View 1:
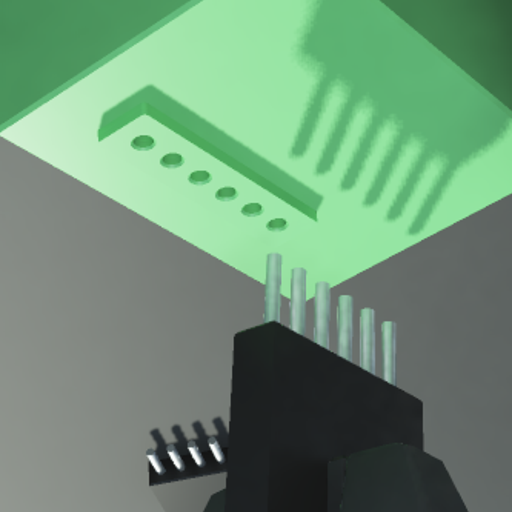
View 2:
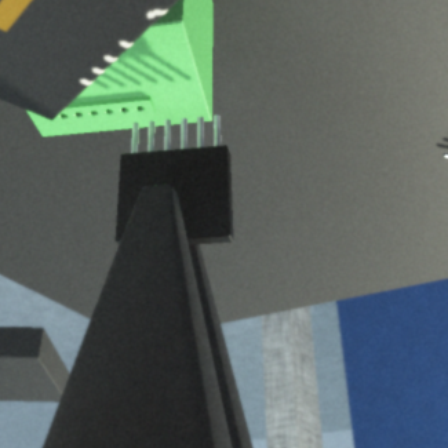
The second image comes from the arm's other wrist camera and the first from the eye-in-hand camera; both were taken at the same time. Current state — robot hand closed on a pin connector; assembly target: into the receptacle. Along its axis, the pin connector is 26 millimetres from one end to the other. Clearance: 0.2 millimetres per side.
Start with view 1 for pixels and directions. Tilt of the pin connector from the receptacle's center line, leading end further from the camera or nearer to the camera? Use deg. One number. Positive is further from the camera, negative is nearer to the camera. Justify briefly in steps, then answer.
Leading end at (334, 291)
10 mm back along its center line: (332, 392)
If it were straight, that would be at (347, 386)
The difference has a component of 5.0 px further from the camera
At about 5.36 px/mm, that's 5.0 / 5.36 = 0.9 mm
Its rear end leans asin(0.9 / 10) = 5° that way, so its leading end points nearer to the camera
Answer: -5

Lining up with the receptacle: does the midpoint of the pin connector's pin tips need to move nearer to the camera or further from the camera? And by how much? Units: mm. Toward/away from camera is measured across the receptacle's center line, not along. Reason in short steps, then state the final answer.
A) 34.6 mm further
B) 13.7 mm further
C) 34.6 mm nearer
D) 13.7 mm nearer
View 1: leading end at (334, 291), receptacle at (213, 186)
View 2: leading end at (176, 120), receptacle at (101, 112)
Let g be the gap along the axis, d the offset away from view 1's camera, and s the offset to the right in view 1
s ≈ 9.6 mm
In view 1 it looks 10.8 mm out along the axis: 0.81 g + 0.59 d - 0.03 s = 10.8
In view 2 it looks 15.6 mm across the axis (right is positive): 0.97 d + 0.24 s = 15.6
Solving: g = 3.7 mm, d = 13.7 mm
Answer: D

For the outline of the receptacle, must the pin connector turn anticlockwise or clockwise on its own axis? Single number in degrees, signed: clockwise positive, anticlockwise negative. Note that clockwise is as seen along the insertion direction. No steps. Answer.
0

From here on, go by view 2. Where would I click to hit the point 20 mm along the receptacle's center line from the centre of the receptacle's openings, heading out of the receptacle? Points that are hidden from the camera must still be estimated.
(89, 194)

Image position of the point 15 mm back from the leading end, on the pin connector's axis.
(175, 188)

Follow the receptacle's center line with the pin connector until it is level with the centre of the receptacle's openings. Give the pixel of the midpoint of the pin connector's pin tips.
(176, 106)

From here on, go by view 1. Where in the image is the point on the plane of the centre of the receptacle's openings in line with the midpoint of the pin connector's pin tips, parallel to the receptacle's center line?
(329, 259)

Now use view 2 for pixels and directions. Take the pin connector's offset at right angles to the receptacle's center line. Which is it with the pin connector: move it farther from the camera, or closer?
Move it farther from the camera, 5.0 mm.

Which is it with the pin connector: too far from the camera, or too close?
Too close to the camera, 5.0 mm.
